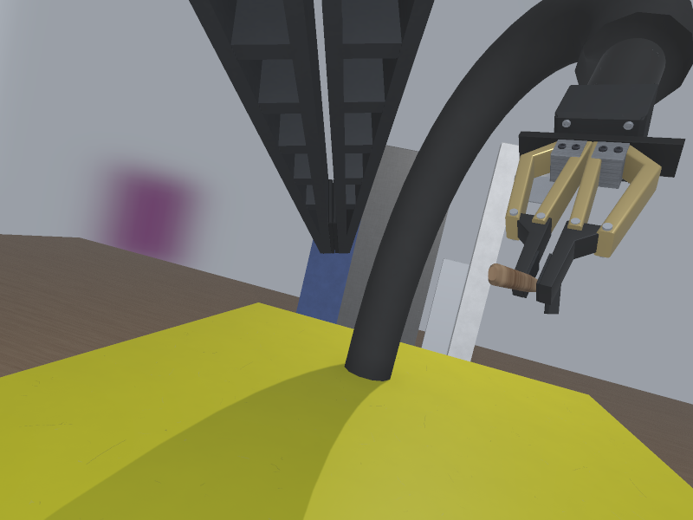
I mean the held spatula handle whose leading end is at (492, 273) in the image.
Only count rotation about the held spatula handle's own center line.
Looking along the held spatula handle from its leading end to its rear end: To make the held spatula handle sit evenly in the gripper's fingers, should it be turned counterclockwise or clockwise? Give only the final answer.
clockwise
